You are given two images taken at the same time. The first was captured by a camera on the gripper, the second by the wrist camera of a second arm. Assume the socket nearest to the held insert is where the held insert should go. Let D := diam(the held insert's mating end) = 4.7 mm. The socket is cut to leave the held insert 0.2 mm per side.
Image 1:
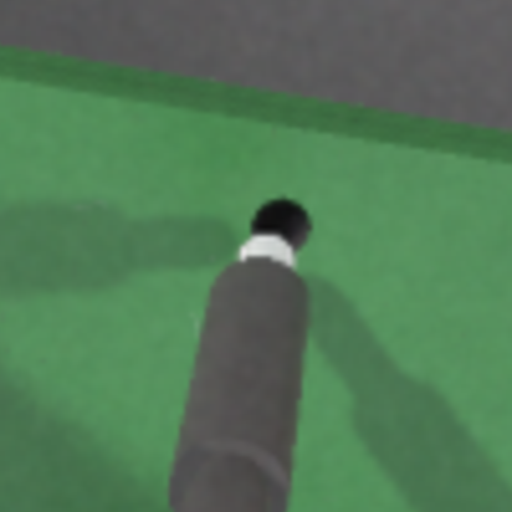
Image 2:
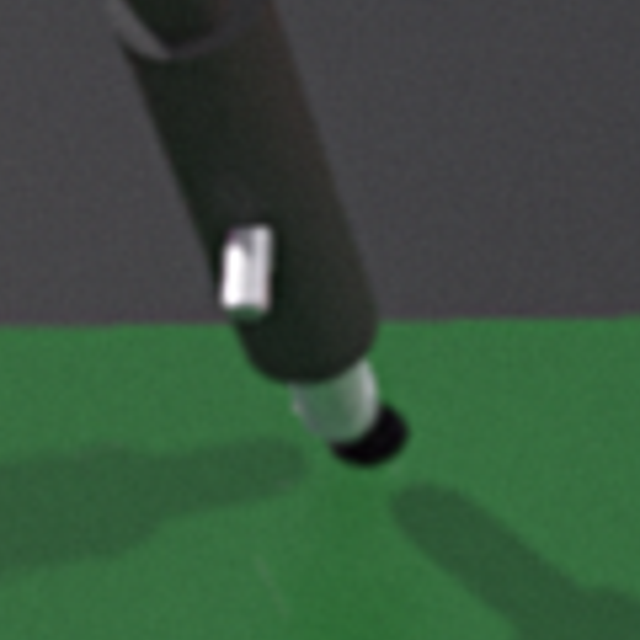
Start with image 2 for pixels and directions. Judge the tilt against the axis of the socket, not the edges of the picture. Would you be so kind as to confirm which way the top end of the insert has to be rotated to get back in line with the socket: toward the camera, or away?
Away

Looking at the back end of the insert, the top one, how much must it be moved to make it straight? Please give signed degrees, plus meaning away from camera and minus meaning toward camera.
+4°

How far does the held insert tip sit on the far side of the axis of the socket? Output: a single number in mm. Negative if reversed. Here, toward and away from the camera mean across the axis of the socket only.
-1

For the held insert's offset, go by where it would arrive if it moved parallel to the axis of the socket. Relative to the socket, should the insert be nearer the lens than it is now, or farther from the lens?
Farther

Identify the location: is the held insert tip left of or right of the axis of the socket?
left

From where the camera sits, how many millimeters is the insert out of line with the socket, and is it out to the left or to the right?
1 mm, to the left

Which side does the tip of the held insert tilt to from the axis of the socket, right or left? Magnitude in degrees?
6° right

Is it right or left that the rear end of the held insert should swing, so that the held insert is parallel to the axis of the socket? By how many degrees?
6° right
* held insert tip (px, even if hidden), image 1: (266, 256)
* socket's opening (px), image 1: (281, 227)
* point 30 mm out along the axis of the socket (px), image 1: (301, 354)
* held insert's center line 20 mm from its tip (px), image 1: (250, 357)
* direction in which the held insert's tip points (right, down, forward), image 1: [0.11, -0.48, 0.87]
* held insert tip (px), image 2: (341, 414)
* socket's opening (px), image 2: (368, 434)
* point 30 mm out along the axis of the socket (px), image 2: (319, 119)
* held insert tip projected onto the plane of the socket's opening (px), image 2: (348, 454)
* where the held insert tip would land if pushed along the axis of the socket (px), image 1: (264, 241)
